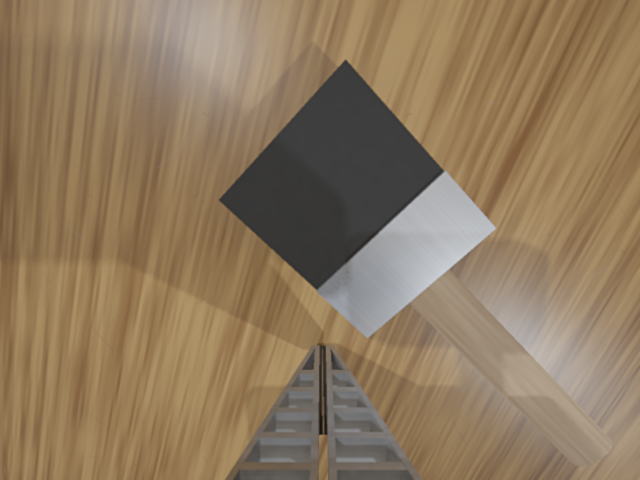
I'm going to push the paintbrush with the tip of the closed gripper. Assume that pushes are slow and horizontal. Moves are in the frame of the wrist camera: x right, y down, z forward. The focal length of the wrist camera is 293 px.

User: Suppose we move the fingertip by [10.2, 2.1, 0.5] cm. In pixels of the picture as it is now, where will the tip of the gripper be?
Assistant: [567, 399]

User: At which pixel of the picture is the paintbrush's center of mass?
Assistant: [417, 273]

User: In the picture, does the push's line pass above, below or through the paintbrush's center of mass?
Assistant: Below it

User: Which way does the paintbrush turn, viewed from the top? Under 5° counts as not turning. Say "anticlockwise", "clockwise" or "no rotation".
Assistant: anticlockwise
